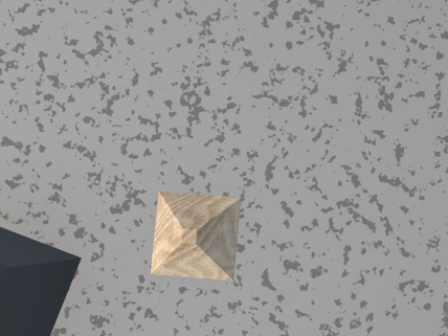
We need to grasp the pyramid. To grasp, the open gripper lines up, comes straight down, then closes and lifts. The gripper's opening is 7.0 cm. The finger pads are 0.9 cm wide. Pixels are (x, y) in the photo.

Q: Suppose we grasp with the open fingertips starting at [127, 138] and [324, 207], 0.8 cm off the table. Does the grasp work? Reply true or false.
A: false
